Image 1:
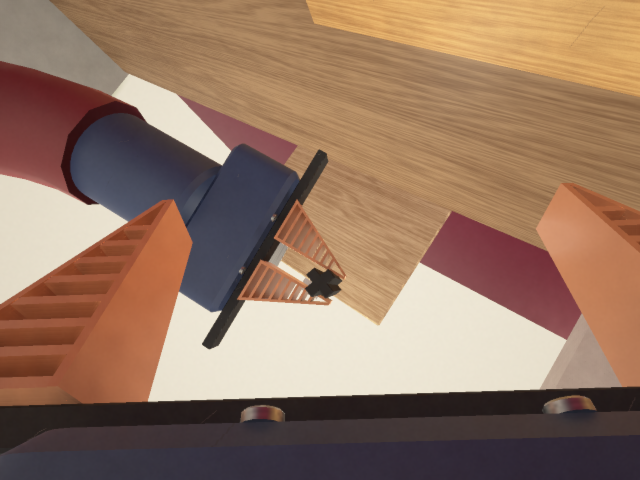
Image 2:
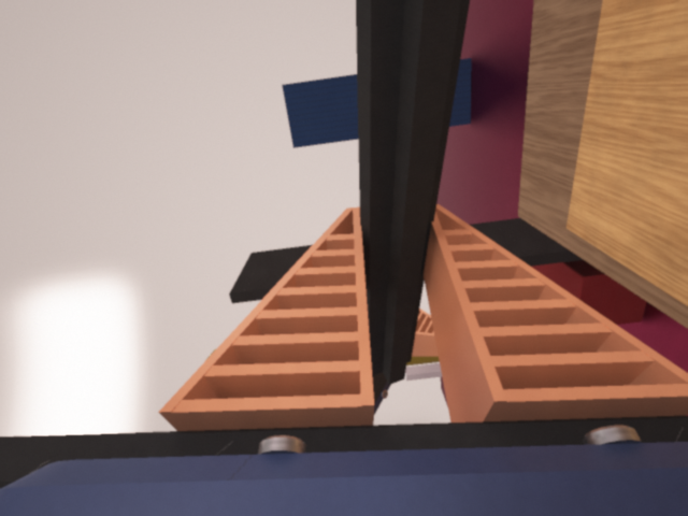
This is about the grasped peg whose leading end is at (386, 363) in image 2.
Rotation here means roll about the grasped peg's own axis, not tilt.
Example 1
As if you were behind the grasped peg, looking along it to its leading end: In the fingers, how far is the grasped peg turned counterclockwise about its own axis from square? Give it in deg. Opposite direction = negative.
20
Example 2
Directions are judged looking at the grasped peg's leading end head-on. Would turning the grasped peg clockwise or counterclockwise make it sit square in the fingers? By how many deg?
20° counterclockwise
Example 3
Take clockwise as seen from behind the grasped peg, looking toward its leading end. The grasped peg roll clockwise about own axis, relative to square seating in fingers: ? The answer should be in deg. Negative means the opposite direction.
-20
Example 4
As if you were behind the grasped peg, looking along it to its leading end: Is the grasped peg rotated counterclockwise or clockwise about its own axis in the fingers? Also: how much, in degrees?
20° counterclockwise
